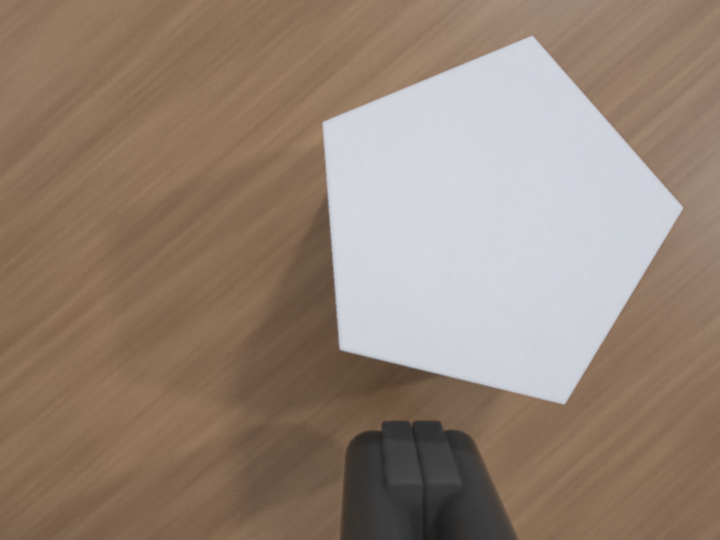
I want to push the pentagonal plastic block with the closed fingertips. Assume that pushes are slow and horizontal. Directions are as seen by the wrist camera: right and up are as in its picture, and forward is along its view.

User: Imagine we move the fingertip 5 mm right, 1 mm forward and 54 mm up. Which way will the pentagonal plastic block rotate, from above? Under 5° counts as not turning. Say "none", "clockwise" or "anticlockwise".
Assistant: clockwise
